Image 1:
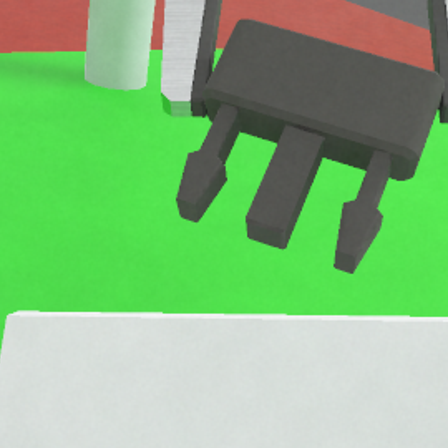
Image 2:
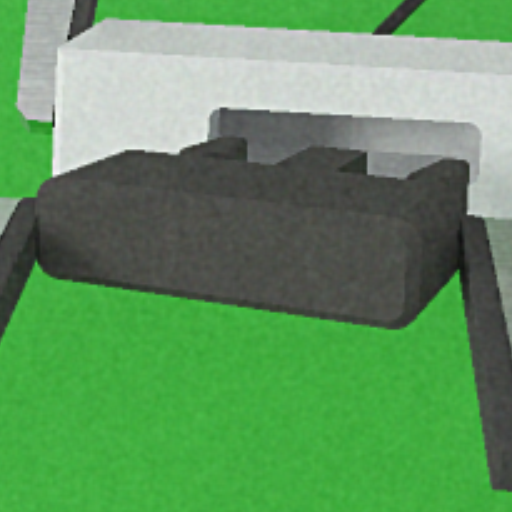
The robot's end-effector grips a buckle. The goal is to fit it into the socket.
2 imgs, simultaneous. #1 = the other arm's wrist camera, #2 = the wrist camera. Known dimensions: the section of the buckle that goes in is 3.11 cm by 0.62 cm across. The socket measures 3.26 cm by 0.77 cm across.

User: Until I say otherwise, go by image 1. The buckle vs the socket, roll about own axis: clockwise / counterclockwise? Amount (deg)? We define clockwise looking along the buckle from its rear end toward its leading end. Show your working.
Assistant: Across its leading end, its midline runs from (177, 207) to (354, 265)
Matched to the socket, that would run from (178, 208) to (354, 264)
So it's rolled about 1° counterclockwise
Final answer: Counterclockwise, 1 deg
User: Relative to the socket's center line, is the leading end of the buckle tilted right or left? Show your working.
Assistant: Leading end at (264, 236)
30 mm back along its center line: (331, 79)
If it were straight, that would be at (271, 71)
The difference has a component of 60.0 px right
At about 6.2 px/mm, that's 60.0 / 6.2 = 9.7 mm
Its rear end leans asin(9.7 / 30) = 19° that way, so its leading end points left
Final answer: Left
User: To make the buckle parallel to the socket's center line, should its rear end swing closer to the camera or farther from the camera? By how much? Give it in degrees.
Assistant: Farther, 1 deg
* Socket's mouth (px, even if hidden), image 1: (256, 337)
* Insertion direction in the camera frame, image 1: [-0.03, 0.91, -0.41]
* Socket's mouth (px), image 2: (343, 147)
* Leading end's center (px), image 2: (340, 175)
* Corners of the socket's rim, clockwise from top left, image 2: (209, 106), (482, 123), (478, 187), (206, 170)
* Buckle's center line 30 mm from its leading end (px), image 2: (232, 240)
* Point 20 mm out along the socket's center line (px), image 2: (346, 184)
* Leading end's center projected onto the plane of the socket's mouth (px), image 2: (338, 146)
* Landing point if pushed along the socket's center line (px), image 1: (260, 337)
